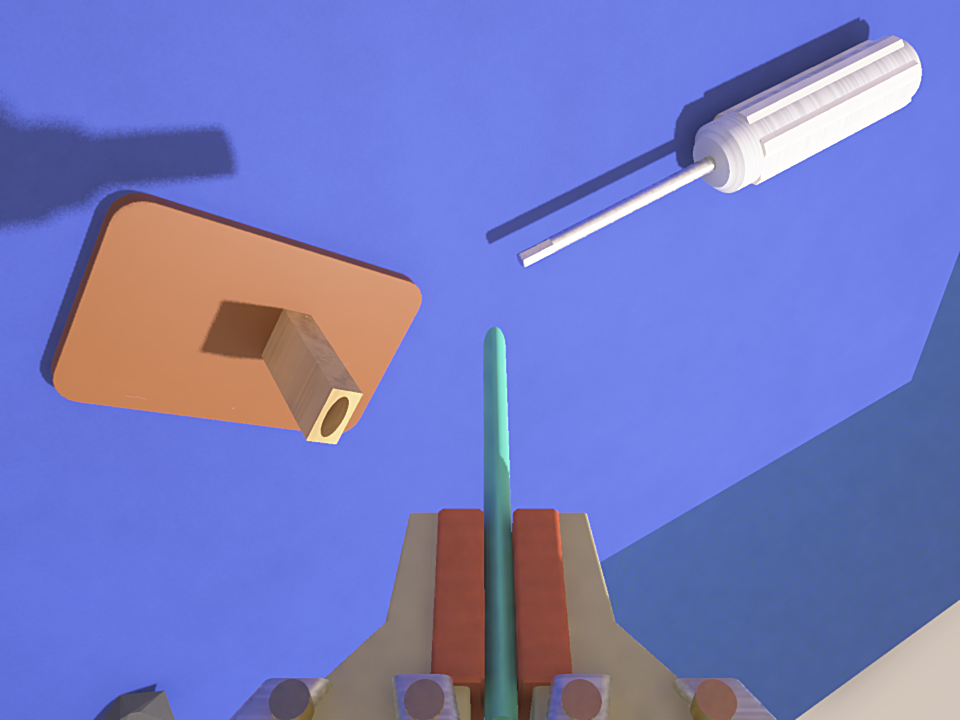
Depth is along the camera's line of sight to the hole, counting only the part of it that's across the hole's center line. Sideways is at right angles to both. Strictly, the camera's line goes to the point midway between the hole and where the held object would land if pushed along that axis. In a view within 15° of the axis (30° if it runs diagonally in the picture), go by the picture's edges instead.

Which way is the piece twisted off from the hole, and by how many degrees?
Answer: Counterclockwise, 35°

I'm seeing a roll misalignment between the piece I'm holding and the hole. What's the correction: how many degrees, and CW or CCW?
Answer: 35° CW

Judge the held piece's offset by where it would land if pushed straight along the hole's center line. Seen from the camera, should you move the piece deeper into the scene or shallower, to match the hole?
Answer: Deeper
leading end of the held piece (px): (494, 348)
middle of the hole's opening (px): (334, 417)
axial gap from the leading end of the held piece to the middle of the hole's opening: 30.9 mm
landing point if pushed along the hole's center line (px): (420, 269)
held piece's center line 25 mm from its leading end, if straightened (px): (572, 432)
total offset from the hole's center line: 39.0 mm
